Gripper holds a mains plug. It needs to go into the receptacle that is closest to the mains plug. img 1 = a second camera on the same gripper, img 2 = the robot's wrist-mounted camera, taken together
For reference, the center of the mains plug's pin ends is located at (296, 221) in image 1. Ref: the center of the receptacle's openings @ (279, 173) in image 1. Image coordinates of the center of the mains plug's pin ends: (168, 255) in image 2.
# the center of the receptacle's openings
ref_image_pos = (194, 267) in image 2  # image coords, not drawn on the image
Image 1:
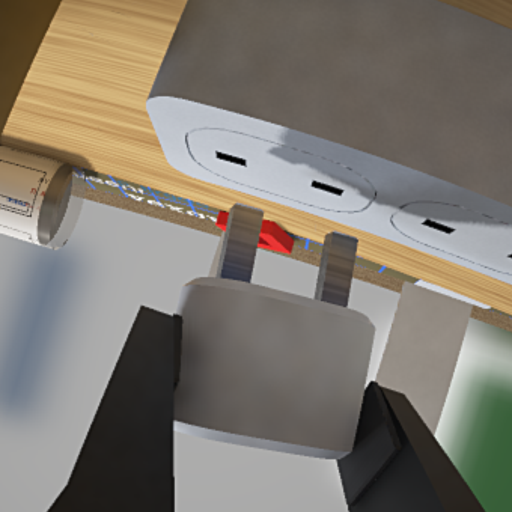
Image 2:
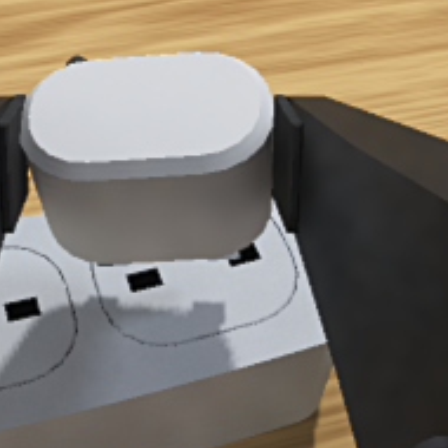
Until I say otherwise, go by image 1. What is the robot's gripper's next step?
Tilt the mains plug's rear end 6.6° to the left, pivoting on its tip. Roll it 16.9° anticlockwise, as seen from its rear end. Move the mains plug 6.6 mm to the left and 2.2 mm away from the viewer. Then push it straight in.
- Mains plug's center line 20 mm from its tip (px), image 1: (278, 313)
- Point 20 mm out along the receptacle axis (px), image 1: (252, 258)
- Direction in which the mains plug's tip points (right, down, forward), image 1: [0.20, -0.98, 0.07]
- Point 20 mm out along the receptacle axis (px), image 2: (198, 209)
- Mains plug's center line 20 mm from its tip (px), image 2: (158, 199)
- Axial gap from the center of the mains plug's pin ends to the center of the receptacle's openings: 9.9 mm
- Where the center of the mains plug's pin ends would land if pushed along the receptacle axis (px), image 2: (167, 282)
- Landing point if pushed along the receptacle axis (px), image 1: (309, 179)

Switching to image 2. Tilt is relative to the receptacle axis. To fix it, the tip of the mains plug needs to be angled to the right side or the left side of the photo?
It needs to be angled to the left side.

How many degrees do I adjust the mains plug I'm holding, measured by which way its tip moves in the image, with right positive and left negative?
-5.6°

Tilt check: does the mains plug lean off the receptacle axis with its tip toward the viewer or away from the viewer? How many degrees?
4.0° away
